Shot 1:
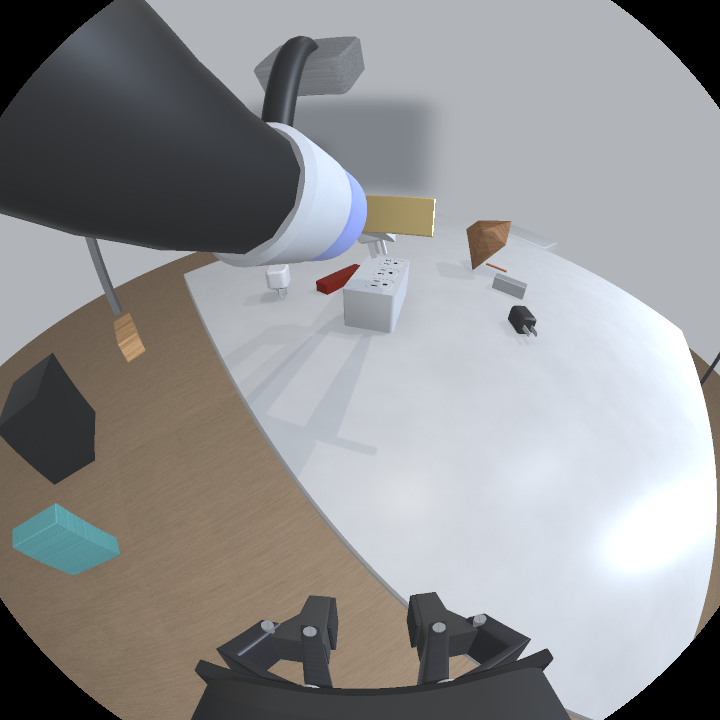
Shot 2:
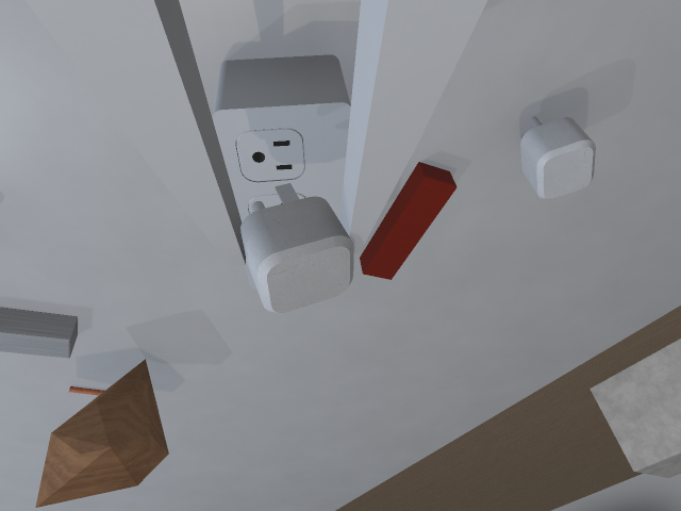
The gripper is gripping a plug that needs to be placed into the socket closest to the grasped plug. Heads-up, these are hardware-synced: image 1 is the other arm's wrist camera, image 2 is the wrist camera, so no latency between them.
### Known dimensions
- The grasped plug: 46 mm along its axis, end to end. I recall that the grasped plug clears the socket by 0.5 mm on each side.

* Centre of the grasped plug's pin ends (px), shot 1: (380, 255)
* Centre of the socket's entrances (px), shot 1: (379, 283)
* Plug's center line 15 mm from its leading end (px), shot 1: (377, 242)
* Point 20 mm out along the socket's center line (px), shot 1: (380, 267)
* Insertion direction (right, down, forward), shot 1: [0.00, 0.75, 0.66]
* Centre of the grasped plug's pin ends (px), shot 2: (271, 201)
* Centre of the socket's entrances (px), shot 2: (271, 156)
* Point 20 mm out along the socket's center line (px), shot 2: (272, 183)
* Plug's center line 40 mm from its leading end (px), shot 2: (305, 269)
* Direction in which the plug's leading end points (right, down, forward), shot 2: [-0.38, -0.66, 0.65]
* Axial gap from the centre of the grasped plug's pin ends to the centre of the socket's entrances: 35.4 mm
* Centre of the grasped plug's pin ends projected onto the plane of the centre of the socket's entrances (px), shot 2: (270, 151)
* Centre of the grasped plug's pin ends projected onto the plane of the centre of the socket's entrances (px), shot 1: (379, 284)

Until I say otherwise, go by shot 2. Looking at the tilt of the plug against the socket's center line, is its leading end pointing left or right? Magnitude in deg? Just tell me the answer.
Left, 16°

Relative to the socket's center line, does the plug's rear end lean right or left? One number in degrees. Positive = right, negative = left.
16

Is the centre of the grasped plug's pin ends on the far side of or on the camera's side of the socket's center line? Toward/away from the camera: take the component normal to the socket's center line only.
Camera's side

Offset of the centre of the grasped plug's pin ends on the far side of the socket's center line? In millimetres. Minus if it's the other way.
-2.4

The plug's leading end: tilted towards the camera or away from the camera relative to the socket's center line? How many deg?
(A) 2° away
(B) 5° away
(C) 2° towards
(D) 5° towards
A

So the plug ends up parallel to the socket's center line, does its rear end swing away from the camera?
Yes

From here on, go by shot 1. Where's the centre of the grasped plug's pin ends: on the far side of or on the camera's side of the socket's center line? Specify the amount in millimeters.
Camera's side, 2.3 mm

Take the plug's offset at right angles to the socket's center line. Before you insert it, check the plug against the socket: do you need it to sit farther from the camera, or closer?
Farther
